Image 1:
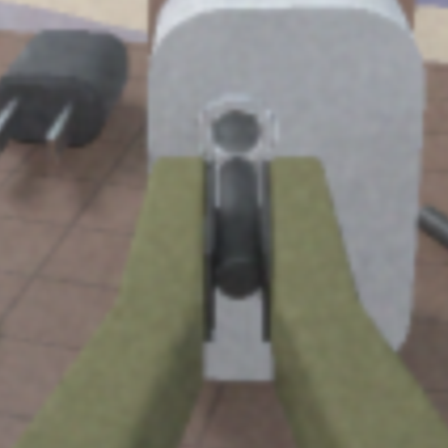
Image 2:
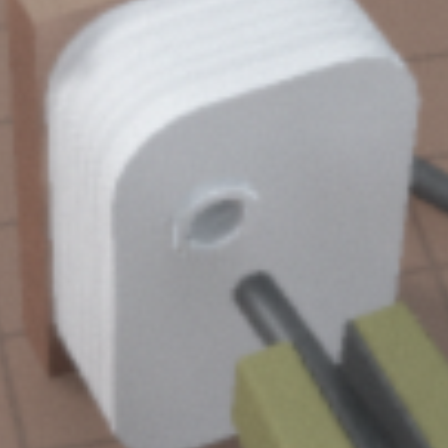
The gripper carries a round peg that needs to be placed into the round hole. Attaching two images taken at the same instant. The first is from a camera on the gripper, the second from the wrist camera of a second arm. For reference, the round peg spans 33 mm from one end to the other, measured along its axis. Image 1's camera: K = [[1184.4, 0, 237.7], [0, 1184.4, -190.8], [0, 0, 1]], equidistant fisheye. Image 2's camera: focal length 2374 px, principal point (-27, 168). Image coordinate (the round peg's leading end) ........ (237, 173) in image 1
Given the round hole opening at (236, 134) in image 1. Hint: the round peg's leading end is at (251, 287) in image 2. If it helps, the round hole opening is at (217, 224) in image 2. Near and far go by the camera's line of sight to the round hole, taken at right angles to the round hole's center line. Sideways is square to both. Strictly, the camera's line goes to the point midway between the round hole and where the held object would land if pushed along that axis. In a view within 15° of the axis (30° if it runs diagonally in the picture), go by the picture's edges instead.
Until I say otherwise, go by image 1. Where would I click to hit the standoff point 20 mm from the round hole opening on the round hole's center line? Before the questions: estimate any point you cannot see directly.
(236, 200)

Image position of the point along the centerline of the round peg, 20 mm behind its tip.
(238, 233)

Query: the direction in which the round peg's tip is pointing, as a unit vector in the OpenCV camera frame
[0.00, -0.05, 1.00]

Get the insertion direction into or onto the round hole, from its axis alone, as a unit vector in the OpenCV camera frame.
[0.00, -0.15, 0.99]

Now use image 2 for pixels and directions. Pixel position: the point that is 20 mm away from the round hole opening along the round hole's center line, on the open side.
(298, 349)

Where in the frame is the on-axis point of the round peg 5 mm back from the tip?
(271, 315)

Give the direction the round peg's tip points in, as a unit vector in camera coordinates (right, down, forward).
[-0.36, -0.59, 0.73]

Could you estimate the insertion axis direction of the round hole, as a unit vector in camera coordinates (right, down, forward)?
[-0.37, -0.66, 0.66]

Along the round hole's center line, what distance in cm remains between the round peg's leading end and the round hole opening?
0.85 cm

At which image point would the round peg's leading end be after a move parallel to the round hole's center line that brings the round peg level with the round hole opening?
(218, 235)

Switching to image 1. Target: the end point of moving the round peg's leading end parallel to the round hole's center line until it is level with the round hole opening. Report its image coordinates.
(237, 146)

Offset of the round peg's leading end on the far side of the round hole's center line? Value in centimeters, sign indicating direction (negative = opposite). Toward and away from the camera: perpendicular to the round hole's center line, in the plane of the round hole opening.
0.19

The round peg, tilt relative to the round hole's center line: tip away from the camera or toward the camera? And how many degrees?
away, 6°

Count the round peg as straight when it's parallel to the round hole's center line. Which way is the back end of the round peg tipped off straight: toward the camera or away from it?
The back end is tipped toward the camera.

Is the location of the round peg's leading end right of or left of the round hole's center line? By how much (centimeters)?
right, 0.01 cm

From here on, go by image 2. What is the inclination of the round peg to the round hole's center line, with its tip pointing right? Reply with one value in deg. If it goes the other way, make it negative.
-2
